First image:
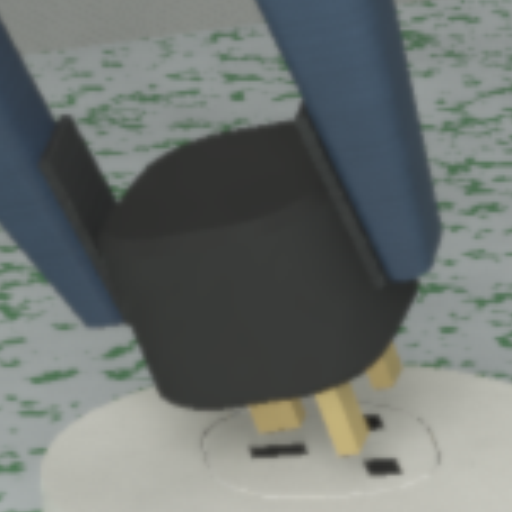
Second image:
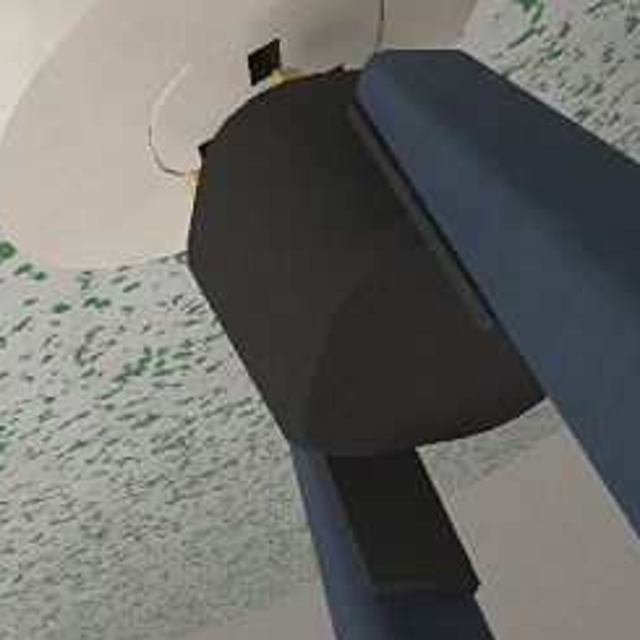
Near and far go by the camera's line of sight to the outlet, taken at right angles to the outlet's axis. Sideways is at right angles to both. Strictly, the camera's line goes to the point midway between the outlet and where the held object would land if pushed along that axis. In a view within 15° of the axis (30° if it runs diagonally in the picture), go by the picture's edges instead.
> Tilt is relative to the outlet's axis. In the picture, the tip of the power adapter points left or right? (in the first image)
right
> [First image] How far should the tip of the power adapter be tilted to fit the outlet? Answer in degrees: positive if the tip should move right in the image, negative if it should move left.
-18°
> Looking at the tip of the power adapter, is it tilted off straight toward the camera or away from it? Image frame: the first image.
Away
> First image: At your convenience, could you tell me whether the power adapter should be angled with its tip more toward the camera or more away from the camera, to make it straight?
Toward
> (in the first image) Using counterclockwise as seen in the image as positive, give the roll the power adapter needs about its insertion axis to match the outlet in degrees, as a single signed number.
25
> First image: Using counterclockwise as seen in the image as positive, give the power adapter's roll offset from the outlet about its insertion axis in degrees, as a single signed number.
-25
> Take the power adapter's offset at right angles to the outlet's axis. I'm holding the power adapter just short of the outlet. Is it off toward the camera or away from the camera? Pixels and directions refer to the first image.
It's off toward the camera.
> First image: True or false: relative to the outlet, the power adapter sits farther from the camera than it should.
False
